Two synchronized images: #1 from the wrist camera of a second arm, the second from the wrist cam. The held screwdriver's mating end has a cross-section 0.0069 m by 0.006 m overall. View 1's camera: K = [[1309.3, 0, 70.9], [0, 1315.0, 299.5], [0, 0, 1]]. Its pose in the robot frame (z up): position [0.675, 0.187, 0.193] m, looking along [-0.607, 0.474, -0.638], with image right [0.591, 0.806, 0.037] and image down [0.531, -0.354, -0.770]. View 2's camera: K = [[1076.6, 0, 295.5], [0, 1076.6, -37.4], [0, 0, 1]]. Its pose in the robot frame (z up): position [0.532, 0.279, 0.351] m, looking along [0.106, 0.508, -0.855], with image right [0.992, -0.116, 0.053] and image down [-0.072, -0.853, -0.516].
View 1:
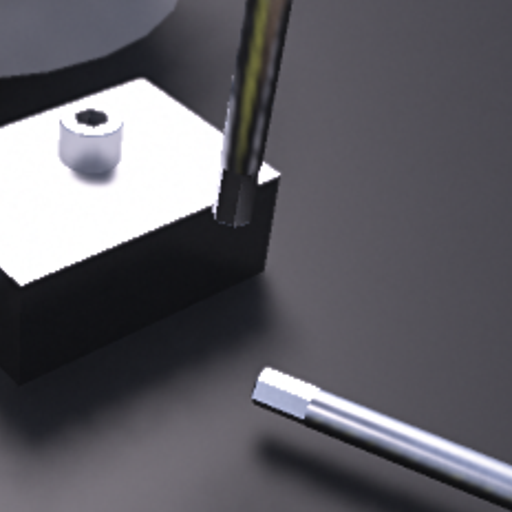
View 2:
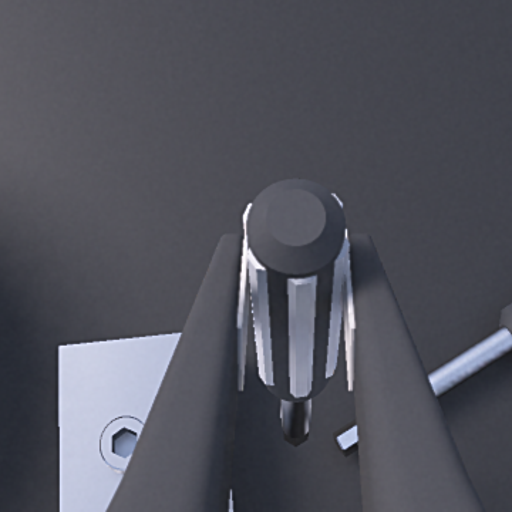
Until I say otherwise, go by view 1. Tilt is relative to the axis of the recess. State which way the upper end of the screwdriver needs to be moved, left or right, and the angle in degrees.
Left, 2 degrees
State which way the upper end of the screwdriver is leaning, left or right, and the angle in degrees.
Right, 2 degrees
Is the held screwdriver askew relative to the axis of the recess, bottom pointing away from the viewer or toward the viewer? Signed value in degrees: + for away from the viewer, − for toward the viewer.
-5
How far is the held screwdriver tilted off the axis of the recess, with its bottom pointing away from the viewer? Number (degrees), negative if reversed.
-5
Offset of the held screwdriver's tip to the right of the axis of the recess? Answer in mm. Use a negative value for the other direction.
26.0
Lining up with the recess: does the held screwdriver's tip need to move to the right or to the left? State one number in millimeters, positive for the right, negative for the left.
-26.0
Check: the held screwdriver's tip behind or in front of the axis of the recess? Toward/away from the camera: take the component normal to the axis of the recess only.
in front
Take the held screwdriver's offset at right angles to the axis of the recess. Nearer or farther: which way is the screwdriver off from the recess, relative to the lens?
Nearer
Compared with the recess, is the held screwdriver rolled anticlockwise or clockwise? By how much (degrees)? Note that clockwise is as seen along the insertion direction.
clockwise, 7°
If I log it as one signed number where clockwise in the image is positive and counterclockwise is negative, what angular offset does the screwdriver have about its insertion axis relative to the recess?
7°
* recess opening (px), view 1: (91, 117)
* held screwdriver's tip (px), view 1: (231, 217)
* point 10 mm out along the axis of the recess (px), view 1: (94, 70)
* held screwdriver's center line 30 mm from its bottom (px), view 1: (260, 48)
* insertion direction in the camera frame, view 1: [-0.04, 0.77, 0.64]
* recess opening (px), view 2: (124, 442)
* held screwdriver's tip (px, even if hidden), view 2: (295, 432)
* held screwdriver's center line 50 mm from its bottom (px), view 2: (295, 377)
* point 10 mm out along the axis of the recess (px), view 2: (121, 436)
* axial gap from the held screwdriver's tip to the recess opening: 3.6 mm
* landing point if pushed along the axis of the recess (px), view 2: (295, 434)
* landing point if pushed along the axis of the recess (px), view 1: (228, 235)
